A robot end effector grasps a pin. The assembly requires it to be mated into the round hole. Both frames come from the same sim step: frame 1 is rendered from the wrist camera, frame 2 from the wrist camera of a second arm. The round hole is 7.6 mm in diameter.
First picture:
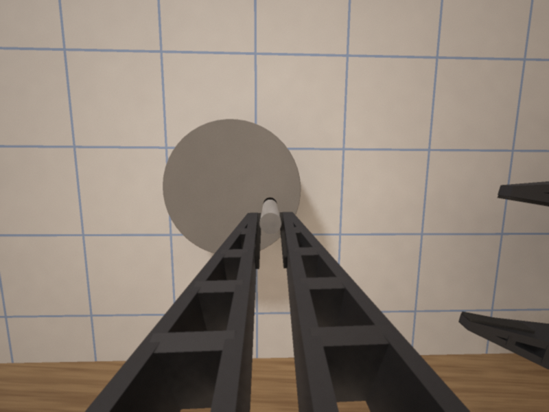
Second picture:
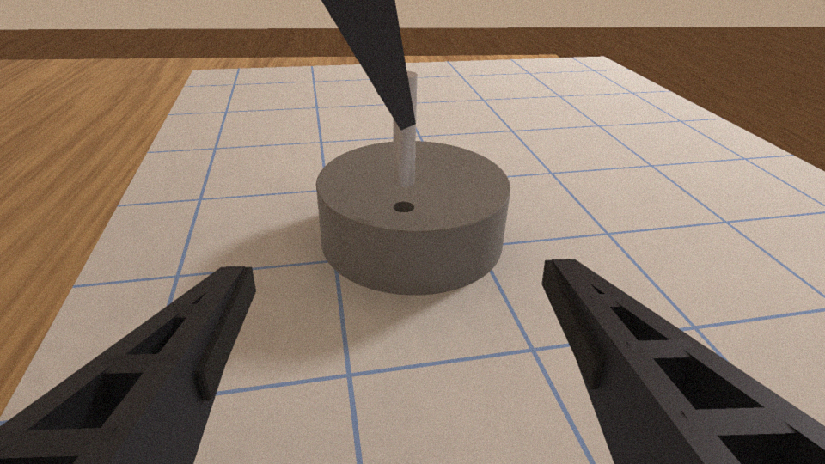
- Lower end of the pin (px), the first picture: [270, 206]
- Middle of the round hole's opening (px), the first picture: [270, 204]
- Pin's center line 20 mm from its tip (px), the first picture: [270, 214]
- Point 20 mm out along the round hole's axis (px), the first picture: [270, 210]
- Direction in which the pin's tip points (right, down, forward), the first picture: [-0.03, -0.12, 0.99]
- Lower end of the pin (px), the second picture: [404, 182]
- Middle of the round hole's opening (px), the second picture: [403, 206]
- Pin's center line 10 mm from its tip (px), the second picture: [404, 155]
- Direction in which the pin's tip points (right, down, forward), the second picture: [-0.02, 0.84, 0.55]
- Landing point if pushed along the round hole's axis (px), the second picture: [403, 206]
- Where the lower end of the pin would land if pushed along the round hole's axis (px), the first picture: [270, 204]
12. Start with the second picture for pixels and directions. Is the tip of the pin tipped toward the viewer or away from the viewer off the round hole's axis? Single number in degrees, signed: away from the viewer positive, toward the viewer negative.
0
